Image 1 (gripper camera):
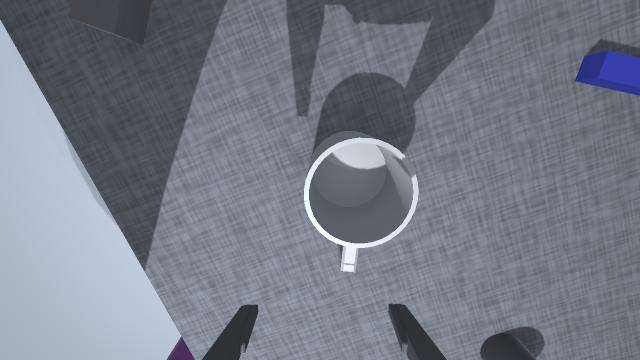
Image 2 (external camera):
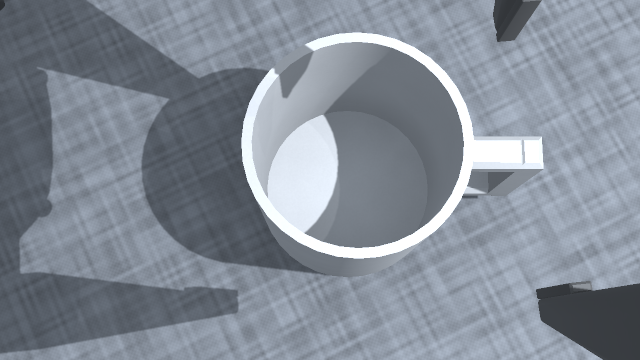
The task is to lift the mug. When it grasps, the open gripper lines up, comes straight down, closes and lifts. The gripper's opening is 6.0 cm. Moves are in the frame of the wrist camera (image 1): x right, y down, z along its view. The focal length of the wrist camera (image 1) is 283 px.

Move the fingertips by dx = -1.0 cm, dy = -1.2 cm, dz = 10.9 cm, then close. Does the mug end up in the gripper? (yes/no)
no

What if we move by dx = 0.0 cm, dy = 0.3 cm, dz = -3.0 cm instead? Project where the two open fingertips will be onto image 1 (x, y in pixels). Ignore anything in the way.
(239, 354) and (408, 354)

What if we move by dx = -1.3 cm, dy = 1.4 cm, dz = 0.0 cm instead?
(230, 337) and (360, 336)

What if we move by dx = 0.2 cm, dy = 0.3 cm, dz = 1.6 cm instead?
(269, 299) and (384, 298)

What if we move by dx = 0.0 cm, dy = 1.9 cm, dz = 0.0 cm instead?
(258, 348) and (388, 348)
